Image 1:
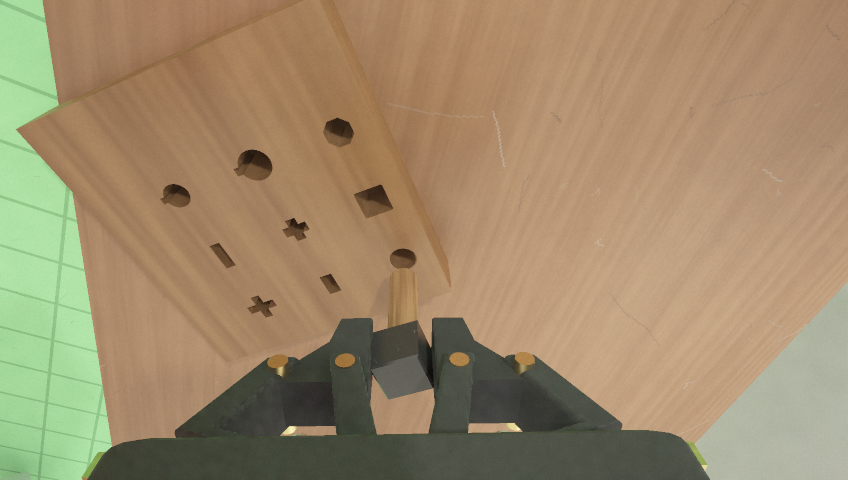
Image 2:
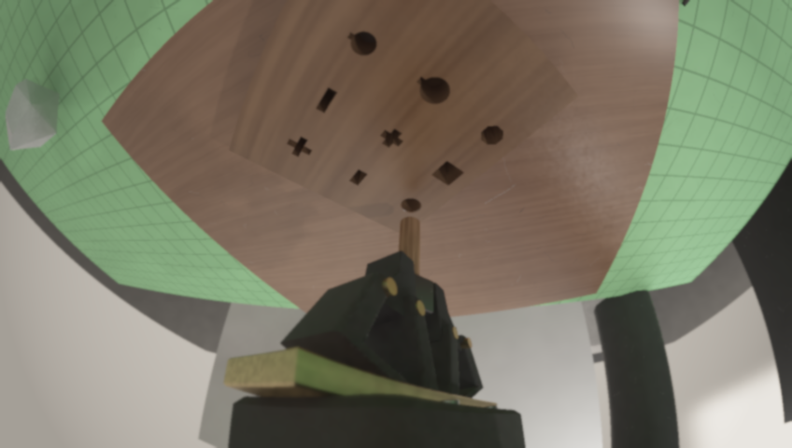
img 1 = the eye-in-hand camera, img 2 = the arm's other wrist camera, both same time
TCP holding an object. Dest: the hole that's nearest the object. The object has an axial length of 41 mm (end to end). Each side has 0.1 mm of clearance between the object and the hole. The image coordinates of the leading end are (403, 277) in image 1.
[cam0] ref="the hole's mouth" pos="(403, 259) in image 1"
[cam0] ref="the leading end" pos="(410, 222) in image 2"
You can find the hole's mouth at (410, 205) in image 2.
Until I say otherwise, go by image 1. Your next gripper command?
It's lined up and straight, so push it straight in.
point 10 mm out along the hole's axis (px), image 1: (403, 278)
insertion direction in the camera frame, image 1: [-0.04, -0.56, 0.83]
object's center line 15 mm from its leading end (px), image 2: (409, 251)
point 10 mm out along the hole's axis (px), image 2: (410, 223)
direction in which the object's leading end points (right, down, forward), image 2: [0.06, -0.77, 0.64]
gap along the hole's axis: 9.7 mm
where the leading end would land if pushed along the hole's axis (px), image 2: (410, 205)
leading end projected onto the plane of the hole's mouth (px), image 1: (403, 259)

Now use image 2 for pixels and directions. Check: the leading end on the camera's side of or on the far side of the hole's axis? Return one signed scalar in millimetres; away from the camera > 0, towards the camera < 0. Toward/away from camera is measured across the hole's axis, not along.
0.1

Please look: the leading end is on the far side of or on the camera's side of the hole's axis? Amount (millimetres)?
far side, 0.1 mm
